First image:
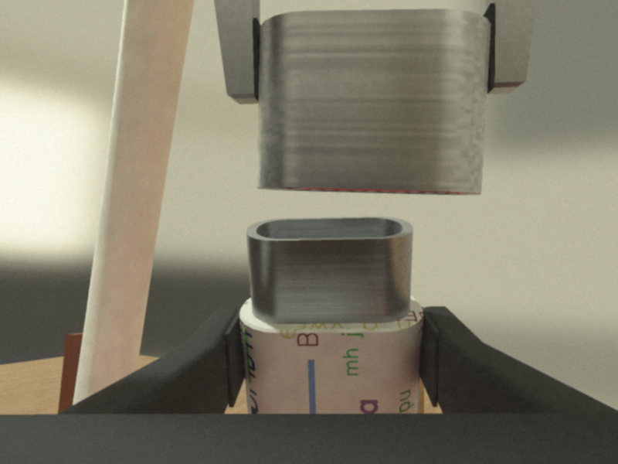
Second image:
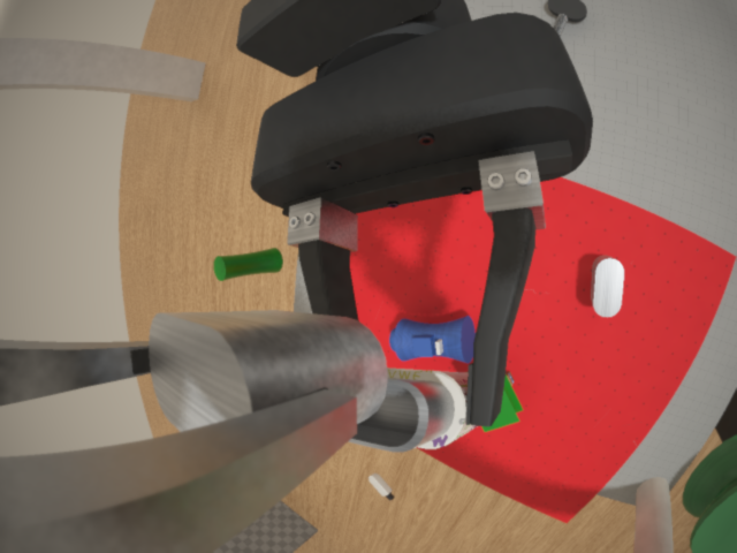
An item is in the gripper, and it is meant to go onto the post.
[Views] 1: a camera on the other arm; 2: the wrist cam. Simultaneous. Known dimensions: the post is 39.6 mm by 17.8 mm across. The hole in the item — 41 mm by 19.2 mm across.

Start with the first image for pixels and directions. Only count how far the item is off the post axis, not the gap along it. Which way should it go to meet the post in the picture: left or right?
Left

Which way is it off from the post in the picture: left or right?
Right

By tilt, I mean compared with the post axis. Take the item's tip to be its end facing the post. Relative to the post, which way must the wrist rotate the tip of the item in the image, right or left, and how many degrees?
Right, 2 degrees

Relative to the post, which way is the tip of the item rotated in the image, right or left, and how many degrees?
Left, 2 degrees

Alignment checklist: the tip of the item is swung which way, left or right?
left

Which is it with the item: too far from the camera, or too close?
Too close to the camera, 10.9 mm.

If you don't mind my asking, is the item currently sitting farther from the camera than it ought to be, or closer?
closer

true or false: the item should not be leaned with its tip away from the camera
false

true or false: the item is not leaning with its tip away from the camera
true

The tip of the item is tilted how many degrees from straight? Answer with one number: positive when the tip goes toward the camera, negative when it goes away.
+14°
